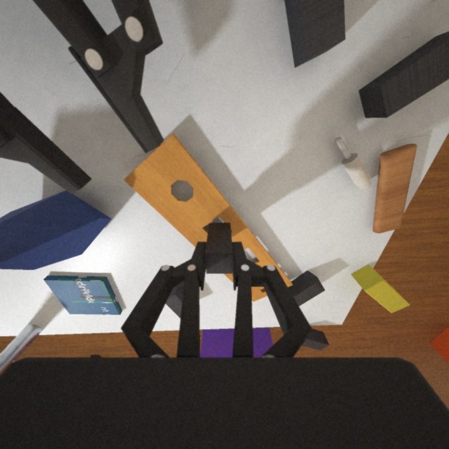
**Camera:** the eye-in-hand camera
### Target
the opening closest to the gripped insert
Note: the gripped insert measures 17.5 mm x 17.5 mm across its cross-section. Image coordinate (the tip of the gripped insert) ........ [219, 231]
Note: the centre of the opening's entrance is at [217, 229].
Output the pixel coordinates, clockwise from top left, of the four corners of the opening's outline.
[202, 227], [219, 217], [231, 231], [215, 241]
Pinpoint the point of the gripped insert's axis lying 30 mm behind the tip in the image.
[219, 254]
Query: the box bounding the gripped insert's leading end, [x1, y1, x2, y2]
[209, 222, 230, 240]
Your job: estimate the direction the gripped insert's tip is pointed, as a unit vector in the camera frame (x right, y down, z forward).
[-0.01, -0.49, 0.87]
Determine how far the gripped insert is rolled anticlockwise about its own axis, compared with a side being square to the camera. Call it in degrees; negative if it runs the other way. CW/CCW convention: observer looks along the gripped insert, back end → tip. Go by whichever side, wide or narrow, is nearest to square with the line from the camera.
2
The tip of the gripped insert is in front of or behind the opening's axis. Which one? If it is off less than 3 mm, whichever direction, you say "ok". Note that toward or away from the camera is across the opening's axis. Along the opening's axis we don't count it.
ok
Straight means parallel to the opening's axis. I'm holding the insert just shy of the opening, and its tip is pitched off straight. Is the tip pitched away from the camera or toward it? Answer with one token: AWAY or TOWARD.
AWAY
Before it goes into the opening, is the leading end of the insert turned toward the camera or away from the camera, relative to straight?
away
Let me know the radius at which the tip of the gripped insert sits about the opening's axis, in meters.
0.0023 m
